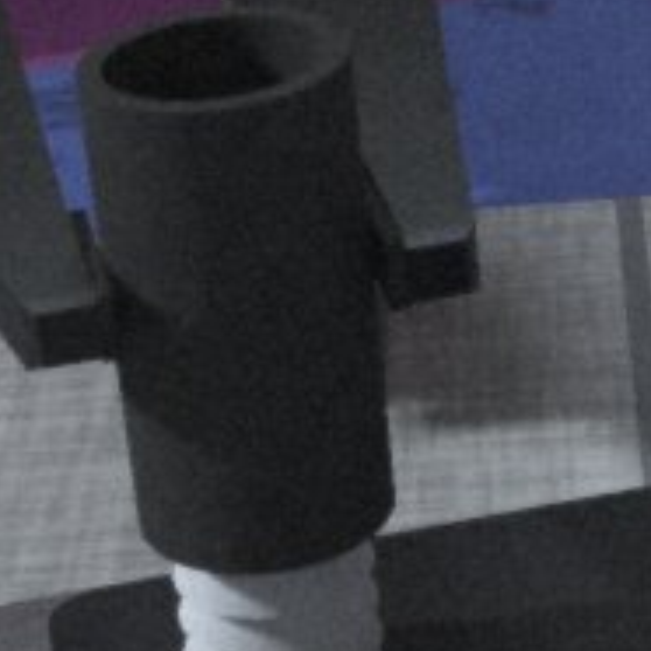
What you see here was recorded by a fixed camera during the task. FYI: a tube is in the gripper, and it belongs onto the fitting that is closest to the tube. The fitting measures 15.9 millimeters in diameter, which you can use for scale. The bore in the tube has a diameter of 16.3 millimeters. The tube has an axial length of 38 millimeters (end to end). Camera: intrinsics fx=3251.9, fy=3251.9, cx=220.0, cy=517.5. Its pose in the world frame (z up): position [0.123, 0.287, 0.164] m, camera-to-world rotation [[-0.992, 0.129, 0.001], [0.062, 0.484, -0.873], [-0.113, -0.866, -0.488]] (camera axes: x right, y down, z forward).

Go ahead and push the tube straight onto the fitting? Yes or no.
Yes. It's lined up and straight, so guide it straight on.

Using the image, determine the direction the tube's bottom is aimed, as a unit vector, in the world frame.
[0.00, 0.00, -1.00]

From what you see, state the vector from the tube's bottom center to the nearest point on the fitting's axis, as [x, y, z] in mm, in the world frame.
[0.0, 0.0, 0.0]

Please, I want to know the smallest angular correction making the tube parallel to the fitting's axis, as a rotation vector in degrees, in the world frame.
[0, 0, 0]

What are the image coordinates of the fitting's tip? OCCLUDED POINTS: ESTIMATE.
x=269, y=528

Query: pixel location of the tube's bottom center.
x=267, y=511

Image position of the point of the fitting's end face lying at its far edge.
x=264, y=490

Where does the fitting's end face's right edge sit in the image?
x=348, y=519

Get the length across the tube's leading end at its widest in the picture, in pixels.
258

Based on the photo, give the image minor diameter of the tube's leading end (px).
125

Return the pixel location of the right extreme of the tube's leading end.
x=395, y=495

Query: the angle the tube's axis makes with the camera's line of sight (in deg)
61

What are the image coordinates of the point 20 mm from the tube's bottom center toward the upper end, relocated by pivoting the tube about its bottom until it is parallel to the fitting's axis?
x=238, y=279

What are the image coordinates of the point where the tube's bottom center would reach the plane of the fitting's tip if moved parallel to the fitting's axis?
x=269, y=528
